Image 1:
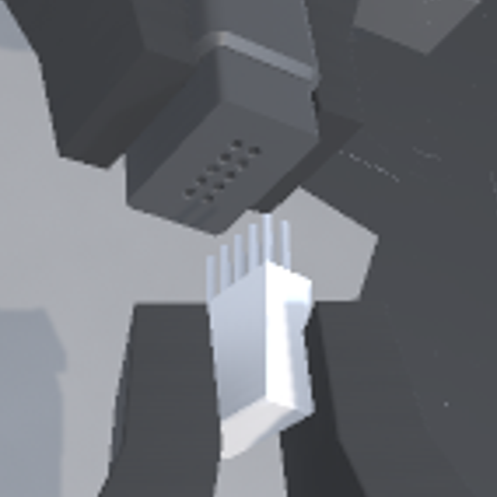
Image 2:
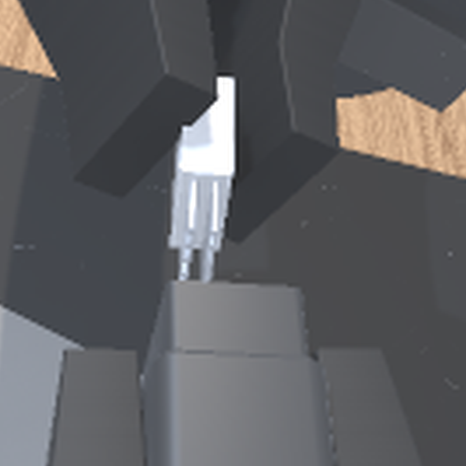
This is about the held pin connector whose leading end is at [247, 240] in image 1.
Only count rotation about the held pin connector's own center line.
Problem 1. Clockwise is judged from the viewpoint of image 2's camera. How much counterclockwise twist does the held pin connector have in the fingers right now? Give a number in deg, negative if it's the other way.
29

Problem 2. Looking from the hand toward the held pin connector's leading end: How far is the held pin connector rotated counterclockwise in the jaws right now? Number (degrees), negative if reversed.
-29

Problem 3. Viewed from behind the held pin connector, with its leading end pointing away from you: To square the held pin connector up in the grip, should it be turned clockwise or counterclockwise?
Counterclockwise
